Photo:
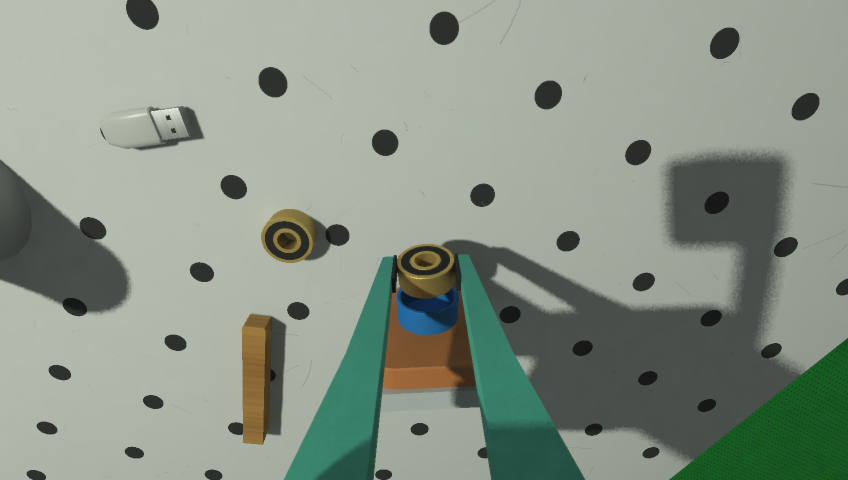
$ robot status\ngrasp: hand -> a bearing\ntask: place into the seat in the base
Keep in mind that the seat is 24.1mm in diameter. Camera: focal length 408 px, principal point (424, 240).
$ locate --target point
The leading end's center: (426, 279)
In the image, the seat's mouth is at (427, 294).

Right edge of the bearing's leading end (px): (455, 277)
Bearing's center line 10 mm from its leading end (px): (425, 260)
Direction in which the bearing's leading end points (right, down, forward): [0.06, 0.83, 0.56]
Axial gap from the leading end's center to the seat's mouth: 12 mm
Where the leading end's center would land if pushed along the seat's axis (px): (427, 302)
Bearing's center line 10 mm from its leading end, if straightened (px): (426, 258)
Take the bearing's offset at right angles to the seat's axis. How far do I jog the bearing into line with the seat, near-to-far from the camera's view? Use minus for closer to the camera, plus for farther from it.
+6 mm
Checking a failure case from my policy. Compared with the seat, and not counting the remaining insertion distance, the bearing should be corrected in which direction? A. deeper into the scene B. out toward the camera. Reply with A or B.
A
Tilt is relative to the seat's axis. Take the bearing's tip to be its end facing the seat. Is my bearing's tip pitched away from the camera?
Yes.
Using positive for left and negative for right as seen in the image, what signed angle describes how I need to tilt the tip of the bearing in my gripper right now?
2°
